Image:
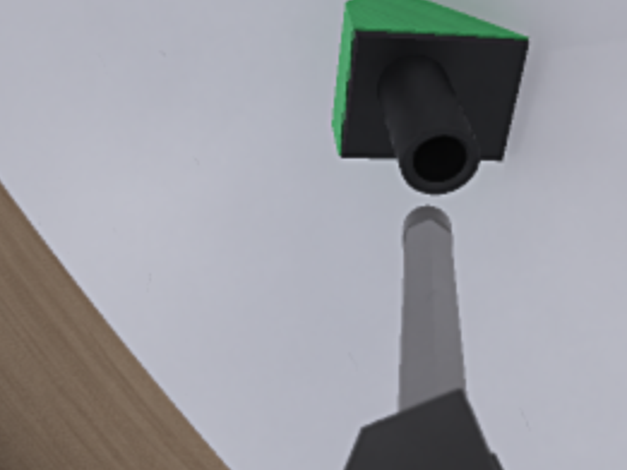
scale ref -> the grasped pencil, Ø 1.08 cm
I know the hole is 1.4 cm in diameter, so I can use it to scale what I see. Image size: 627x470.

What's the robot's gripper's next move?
Swing the grasped pencil's back end 5° right and 21° farther from the camera, pivoting on its leading end. Shift the grasped pencil 8.1 mm right and 6.0 mm farther from the camera. Then guide it straight in.
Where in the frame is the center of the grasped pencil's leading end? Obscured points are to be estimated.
(427, 227)
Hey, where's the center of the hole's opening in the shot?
(441, 162)
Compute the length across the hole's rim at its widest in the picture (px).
56 px
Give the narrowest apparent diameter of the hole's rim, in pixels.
45 px
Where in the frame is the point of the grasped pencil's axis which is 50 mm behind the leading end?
(429, 320)
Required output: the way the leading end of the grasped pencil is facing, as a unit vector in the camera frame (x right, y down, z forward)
[-0.04, -0.35, 0.93]
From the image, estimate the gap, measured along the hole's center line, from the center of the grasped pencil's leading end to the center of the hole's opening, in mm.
30.1 mm
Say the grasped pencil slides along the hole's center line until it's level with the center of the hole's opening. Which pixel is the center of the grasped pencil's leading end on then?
(403, 154)
